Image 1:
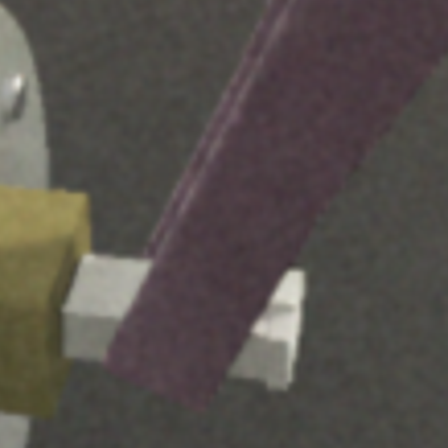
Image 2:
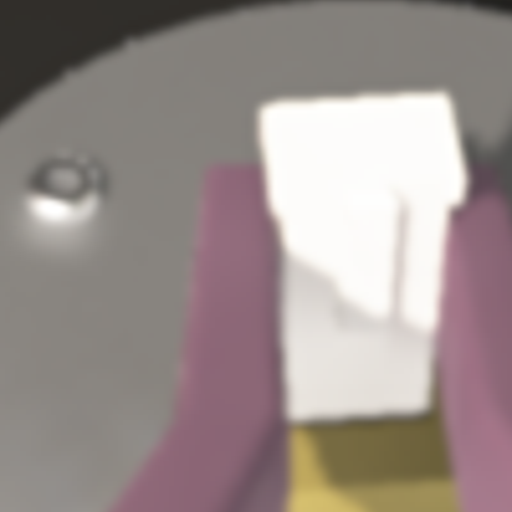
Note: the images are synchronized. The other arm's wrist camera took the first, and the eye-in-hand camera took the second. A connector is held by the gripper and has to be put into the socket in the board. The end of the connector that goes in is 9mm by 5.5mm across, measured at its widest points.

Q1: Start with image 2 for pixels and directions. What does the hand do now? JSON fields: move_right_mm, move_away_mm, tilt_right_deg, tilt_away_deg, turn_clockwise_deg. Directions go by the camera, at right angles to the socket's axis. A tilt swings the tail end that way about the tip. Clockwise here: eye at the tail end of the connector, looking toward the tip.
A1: {"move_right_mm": 0.1, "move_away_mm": 0.0, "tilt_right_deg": 0, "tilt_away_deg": 0, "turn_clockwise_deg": 0}
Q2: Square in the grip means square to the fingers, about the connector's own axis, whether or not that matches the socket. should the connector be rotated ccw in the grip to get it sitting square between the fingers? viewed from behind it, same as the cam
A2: no
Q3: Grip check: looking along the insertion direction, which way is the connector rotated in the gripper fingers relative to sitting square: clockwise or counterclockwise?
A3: Counterclockwise
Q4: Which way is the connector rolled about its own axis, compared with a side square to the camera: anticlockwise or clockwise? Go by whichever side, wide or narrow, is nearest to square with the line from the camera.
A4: Anticlockwise
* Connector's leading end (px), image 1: (72, 304)
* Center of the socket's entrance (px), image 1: (70, 304)
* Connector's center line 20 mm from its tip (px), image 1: (277, 327)
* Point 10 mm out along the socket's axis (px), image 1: (172, 316)
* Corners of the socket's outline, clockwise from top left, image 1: (80, 252), (81, 298), (60, 359), (58, 311)
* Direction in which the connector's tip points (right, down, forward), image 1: [-0.99, -0.10, 0.08]
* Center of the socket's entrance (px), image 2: (347, 382)
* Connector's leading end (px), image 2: (345, 380)
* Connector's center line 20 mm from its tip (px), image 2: (360, 161)
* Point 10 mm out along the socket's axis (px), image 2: (354, 277)
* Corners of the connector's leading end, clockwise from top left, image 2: (267, 347), (412, 337), (426, 413), (277, 423)
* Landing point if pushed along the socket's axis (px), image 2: (345, 381)
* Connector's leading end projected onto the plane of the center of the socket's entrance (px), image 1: (70, 304)
